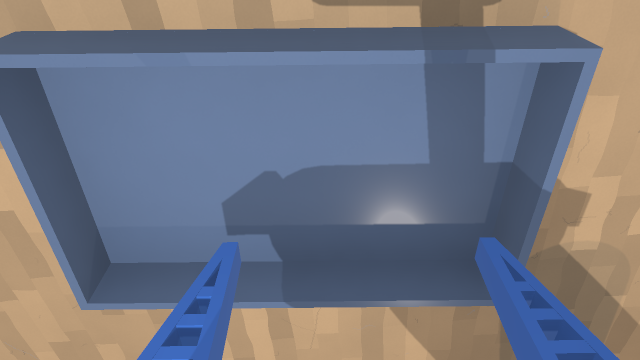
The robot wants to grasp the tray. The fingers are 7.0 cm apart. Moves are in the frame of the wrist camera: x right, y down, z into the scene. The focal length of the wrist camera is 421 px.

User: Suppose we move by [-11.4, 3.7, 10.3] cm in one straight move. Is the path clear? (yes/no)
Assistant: no

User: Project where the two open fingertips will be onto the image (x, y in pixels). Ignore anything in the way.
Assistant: [65, 288] and [194, 286]

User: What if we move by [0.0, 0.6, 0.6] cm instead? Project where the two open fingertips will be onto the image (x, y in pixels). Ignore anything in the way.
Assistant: [243, 266] and [469, 263]
